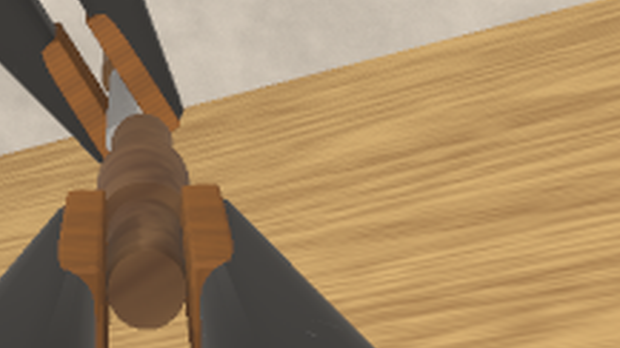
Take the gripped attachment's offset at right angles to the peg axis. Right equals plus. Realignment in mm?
-3 mm

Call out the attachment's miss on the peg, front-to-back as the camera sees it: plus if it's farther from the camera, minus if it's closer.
-2 mm

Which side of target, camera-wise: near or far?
Near.

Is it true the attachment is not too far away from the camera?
Yes
